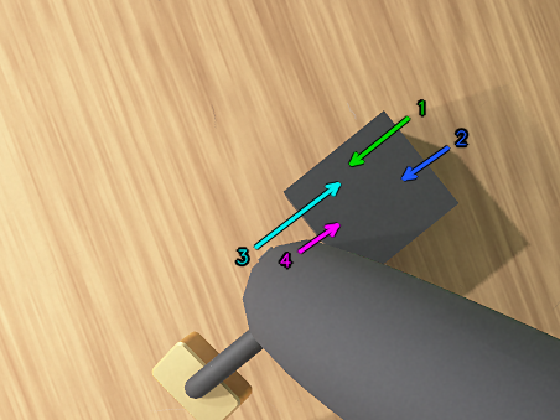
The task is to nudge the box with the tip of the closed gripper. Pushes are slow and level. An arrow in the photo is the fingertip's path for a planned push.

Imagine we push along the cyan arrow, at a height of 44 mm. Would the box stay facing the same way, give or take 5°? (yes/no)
no
